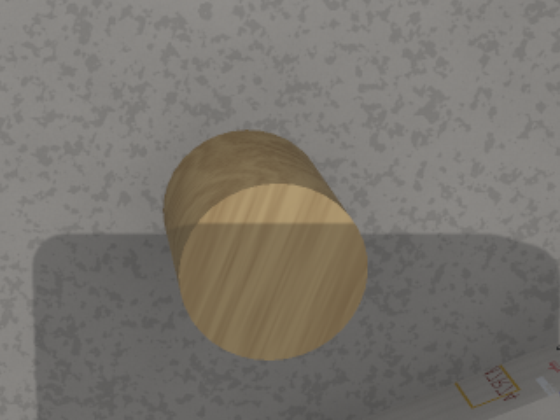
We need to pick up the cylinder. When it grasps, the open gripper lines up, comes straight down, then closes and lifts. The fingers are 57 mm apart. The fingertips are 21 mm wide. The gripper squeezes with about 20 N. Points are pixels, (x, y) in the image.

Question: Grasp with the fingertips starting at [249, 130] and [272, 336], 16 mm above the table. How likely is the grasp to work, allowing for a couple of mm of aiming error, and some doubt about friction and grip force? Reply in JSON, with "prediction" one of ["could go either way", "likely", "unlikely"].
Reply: {"prediction": "likely"}
